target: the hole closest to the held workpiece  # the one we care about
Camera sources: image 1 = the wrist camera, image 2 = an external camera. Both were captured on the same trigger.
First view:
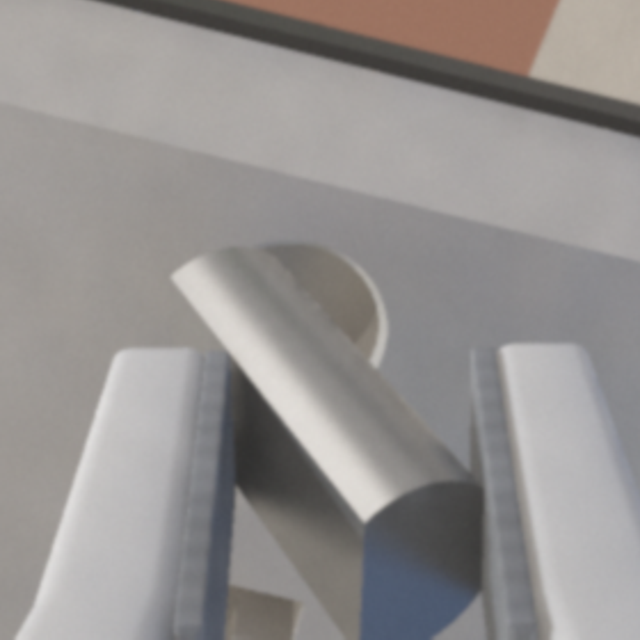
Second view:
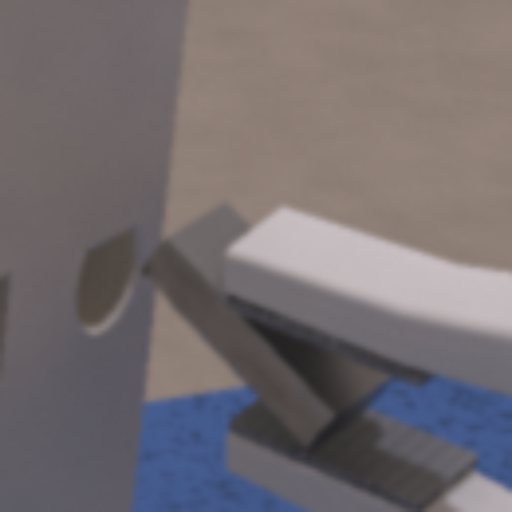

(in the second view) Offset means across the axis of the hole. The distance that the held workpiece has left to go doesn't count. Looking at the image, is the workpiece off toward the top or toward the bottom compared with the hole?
It's off toward the top of the image.

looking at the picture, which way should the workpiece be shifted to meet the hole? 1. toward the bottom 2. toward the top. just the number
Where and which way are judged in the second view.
1

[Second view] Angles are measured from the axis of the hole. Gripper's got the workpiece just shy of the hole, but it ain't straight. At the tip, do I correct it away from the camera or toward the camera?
Away

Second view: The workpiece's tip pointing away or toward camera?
toward

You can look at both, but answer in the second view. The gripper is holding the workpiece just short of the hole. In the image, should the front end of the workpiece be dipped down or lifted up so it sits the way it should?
down

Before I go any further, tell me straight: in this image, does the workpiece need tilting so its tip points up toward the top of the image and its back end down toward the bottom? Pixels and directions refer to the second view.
No
